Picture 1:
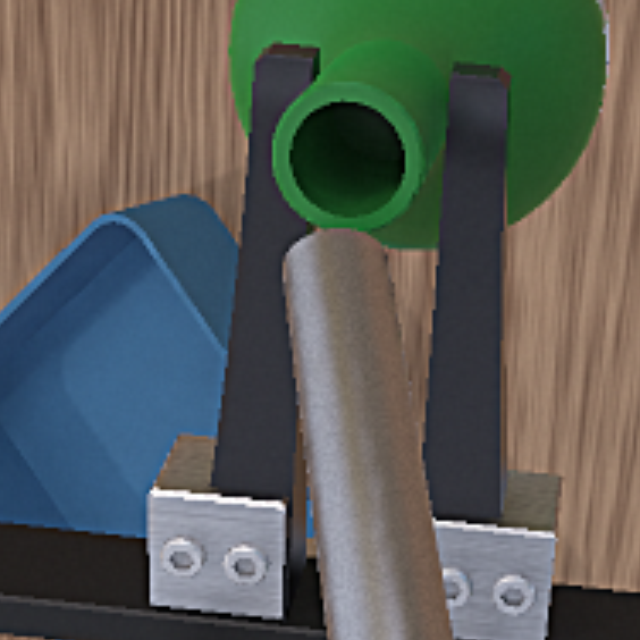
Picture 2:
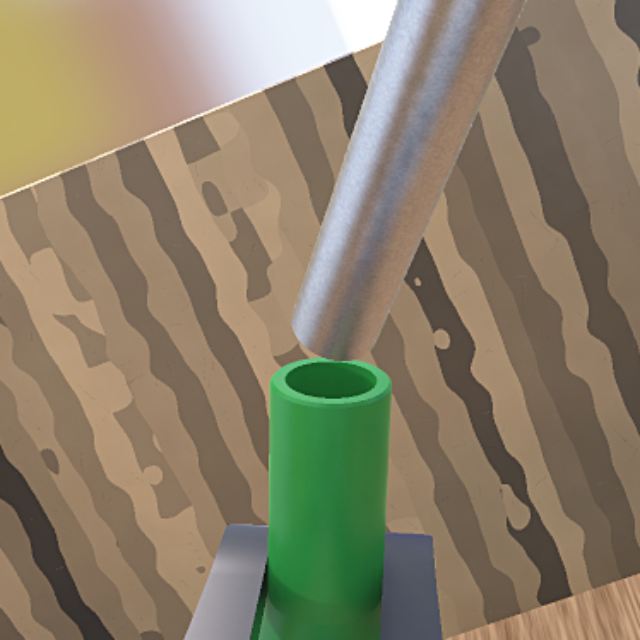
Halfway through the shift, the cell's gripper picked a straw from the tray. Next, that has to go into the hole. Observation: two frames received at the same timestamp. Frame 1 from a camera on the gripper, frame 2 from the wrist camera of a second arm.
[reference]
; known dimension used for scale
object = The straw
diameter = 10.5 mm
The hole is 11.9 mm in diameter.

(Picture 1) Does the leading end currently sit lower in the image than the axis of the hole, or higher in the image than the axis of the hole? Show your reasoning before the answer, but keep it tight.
Leading end at (335, 267), hole at (347, 159)
Gap along the axis ≈ 10.6 mm
Pushed straight in, it lands at (350, 242)
Its miss has a component of 82.9 px toward the bottom of the picture
Scale that way ≈ 9.66 px/mm
Offset = 82.9 / 9.66 = 8.6 mm
So: lower
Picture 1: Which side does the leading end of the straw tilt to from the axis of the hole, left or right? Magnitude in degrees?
left, 12°
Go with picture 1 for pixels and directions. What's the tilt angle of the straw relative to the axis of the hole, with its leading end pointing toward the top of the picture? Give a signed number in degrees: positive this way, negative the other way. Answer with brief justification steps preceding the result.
Leading end at (335, 267)
30 mm back along its center line: (370, 500)
If it were straight, that would be at (283, 355)
The difference has a component of 161.0 px toward the bottom of the picture
At about 10.94 px/mm, that's 161.0 / 10.94 = 14.7 mm
Its tail end leans asin(14.7 / 30) = 29° that way, so its leading end points toward the top of the picture
So: 29
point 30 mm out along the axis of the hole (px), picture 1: (299, 226)
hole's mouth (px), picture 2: (331, 379)
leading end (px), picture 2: (334, 325)
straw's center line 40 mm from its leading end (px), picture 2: (441, 49)
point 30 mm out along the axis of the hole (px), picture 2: (337, 149)
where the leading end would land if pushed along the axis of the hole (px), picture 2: (332, 407)
